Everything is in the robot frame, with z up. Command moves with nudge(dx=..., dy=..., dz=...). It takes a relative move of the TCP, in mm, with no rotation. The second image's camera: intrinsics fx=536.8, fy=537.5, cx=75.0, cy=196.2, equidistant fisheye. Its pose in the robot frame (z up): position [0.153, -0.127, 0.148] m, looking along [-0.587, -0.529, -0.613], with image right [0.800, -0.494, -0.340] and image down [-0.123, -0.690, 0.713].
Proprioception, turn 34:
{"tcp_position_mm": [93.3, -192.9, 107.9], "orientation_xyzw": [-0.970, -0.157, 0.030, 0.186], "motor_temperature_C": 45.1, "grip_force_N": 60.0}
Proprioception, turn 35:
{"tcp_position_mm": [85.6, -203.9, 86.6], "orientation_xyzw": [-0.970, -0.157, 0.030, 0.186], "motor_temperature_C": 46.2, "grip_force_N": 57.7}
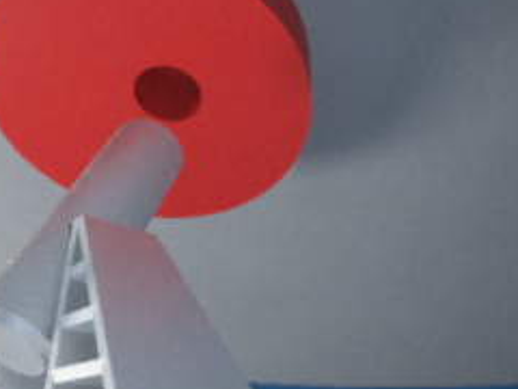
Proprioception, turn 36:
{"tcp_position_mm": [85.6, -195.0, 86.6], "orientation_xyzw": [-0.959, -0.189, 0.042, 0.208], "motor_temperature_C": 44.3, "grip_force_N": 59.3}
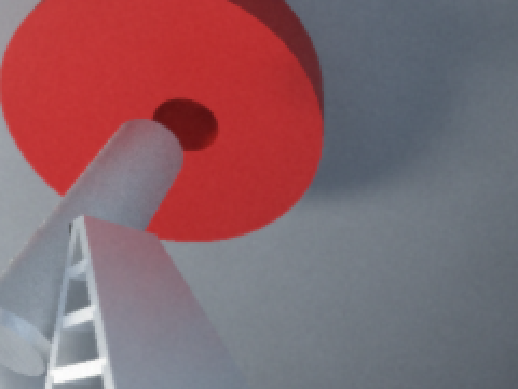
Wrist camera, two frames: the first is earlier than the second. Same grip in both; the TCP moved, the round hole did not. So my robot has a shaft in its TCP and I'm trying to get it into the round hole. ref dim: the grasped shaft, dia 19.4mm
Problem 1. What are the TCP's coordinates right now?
[85.6, -195.0, 86.6]
